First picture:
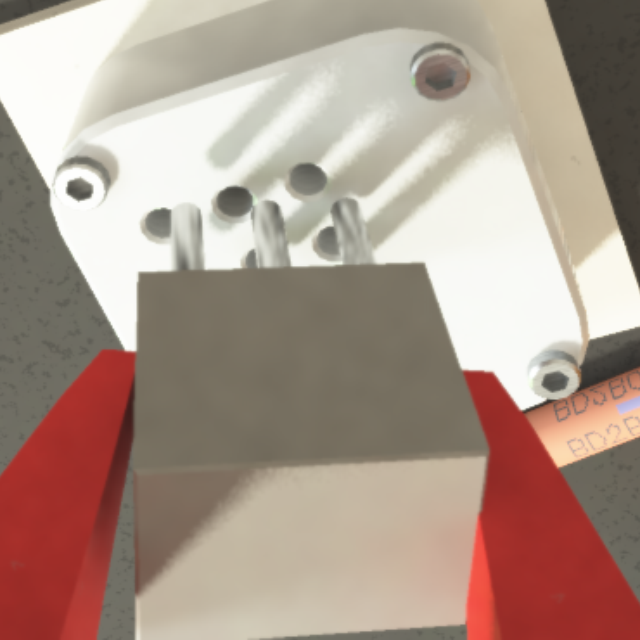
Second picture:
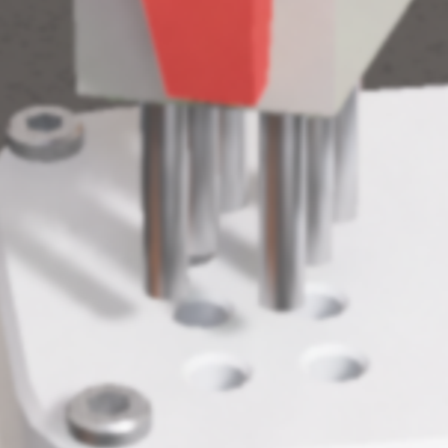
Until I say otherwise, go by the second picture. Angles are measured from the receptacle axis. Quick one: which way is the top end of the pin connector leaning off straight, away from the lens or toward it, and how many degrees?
Away from the lens, 8.2°
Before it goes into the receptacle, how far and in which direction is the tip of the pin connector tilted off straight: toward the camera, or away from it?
8.2° toward the camera
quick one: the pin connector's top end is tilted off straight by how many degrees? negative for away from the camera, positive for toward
-8.2°
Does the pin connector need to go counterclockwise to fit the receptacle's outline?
Yes
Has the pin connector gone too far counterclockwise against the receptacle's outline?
No
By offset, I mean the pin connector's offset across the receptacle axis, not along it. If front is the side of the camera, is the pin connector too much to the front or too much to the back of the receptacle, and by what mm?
Too much to the back, 2.0 mm.
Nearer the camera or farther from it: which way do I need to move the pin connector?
Nearer the camera.
